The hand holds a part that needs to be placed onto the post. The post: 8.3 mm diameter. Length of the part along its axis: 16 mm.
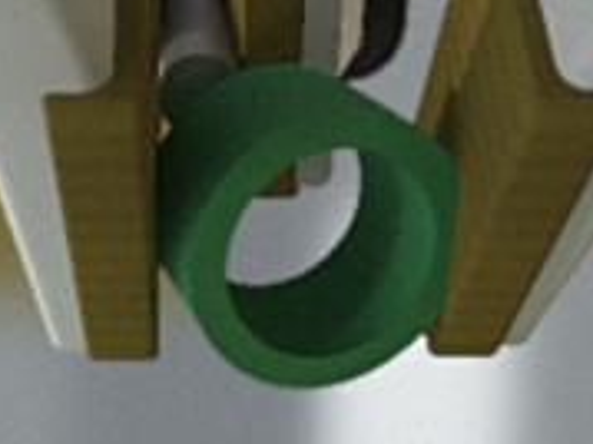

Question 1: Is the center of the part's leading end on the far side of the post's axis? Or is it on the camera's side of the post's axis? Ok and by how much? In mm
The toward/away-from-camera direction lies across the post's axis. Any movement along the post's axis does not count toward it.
10 mm to the far side
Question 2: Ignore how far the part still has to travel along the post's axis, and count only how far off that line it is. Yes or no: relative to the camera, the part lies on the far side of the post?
Yes
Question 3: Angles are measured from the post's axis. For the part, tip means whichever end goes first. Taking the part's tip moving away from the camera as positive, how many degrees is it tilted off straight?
-3°
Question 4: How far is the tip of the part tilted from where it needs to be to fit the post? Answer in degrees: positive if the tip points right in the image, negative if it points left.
-14°
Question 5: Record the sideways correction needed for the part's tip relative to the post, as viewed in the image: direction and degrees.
Right, 14°
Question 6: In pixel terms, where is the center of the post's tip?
[199, 96]
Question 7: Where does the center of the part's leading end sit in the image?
[270, 195]
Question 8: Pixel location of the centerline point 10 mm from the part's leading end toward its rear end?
[306, 231]
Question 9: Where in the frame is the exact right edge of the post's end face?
[240, 89]
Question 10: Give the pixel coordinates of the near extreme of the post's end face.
[191, 54]
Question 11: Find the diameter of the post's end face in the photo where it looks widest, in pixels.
85
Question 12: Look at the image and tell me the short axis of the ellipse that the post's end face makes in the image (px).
84
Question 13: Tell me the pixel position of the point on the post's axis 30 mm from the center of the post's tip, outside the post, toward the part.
[207, 202]
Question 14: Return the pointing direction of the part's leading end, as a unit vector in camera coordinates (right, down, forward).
[-0.28, -0.48, 0.83]
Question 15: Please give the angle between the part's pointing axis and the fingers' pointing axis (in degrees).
60
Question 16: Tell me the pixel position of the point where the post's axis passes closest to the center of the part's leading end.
[200, 107]
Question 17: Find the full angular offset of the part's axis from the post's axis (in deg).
15
